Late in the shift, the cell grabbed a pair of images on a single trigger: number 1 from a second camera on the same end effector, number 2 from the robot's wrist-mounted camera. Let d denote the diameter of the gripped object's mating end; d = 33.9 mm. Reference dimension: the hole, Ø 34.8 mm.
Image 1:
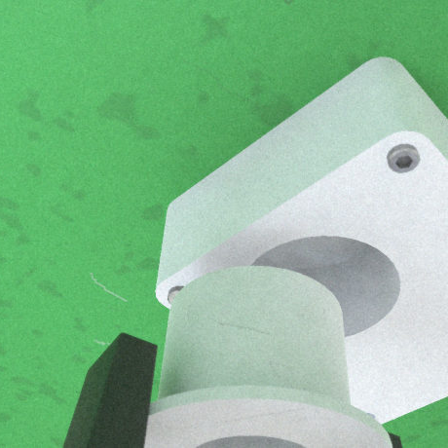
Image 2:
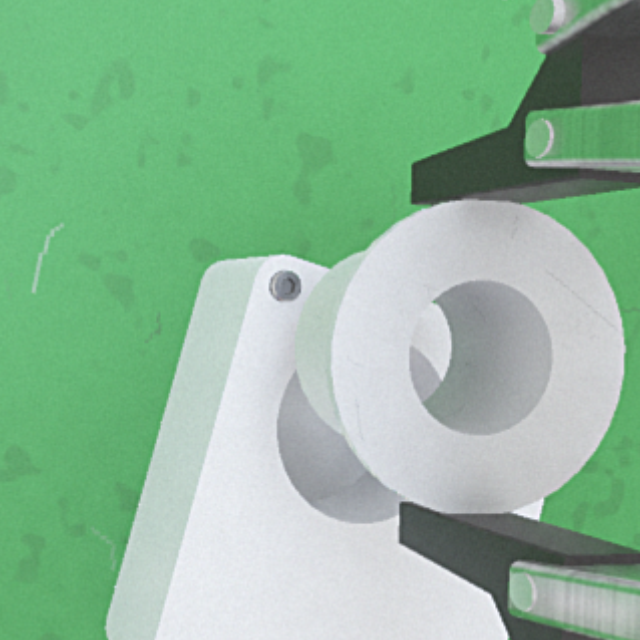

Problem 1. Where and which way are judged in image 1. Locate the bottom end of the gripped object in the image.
(255, 320)
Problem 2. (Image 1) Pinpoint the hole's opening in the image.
(319, 292)
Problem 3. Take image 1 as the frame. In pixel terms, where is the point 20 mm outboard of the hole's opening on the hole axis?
(328, 373)
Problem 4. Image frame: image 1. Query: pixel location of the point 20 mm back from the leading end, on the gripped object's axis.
(253, 417)
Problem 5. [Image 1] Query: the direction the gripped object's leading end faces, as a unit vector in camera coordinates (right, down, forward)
[0.02, -0.70, 0.72]
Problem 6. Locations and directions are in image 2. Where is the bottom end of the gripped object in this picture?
(389, 347)
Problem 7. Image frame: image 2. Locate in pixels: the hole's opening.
(366, 427)
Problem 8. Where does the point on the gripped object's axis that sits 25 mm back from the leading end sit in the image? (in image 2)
(469, 356)
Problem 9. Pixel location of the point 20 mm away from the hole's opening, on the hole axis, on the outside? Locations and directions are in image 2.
(428, 441)
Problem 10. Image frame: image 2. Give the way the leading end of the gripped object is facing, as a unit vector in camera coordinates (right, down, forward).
[-0.17, -0.02, 0.99]
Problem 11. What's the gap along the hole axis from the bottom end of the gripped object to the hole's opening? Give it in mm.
11.9 mm
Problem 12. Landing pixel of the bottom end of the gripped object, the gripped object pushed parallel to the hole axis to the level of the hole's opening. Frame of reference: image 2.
(354, 344)
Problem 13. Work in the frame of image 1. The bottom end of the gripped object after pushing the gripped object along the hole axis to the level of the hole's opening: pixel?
(255, 274)
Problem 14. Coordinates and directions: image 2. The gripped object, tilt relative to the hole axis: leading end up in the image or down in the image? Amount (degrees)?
Up, 1°
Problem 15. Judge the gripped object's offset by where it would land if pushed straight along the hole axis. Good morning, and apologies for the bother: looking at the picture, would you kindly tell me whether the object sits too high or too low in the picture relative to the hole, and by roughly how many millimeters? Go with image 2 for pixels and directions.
Too high, by 14.5 mm
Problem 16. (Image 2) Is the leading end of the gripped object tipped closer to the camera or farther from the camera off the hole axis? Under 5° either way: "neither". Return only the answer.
neither
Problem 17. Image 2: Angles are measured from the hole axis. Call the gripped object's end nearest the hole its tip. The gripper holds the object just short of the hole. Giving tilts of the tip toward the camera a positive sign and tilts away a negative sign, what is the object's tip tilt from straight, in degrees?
-4°
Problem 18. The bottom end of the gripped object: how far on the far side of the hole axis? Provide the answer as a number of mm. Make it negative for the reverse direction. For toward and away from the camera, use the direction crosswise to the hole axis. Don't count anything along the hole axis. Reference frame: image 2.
-4.5
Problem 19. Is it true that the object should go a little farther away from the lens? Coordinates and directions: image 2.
Yes
